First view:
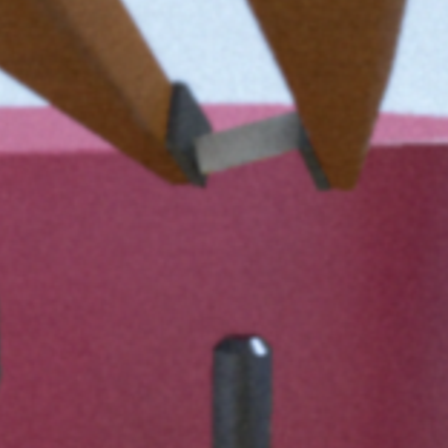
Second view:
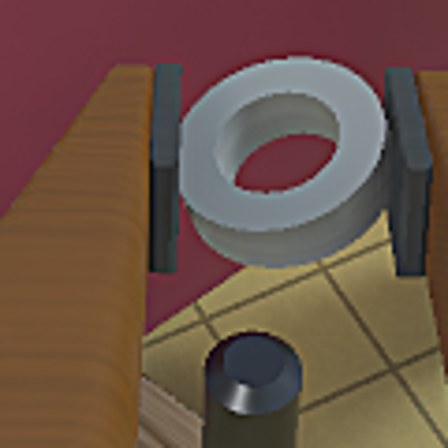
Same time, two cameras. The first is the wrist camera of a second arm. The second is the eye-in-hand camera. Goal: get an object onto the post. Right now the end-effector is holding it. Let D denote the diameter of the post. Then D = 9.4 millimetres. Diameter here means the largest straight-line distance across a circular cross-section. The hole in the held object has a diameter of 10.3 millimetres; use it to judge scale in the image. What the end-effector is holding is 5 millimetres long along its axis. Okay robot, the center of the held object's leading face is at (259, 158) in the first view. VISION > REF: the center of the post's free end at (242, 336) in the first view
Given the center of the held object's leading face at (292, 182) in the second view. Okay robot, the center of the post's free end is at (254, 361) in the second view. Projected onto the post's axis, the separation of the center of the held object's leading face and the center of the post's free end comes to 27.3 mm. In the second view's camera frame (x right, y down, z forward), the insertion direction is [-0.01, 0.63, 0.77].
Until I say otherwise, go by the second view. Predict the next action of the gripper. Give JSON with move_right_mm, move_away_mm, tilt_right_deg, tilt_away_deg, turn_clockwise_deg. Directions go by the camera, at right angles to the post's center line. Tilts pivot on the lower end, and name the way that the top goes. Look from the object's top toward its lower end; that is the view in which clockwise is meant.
{"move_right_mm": -2.3, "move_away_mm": 0.2, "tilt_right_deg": 16, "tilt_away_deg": 1, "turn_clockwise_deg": 0}
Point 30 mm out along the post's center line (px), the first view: (245, 139)
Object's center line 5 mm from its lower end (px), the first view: (250, 125)
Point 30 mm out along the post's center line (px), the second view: (266, 158)
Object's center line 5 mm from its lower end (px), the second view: (278, 145)
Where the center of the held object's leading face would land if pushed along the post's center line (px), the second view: (278, 364)
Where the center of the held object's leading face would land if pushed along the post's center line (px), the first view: (256, 338)
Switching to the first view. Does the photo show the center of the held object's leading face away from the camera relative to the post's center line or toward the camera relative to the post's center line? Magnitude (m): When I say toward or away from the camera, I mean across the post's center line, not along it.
Toward, 0.0008 m
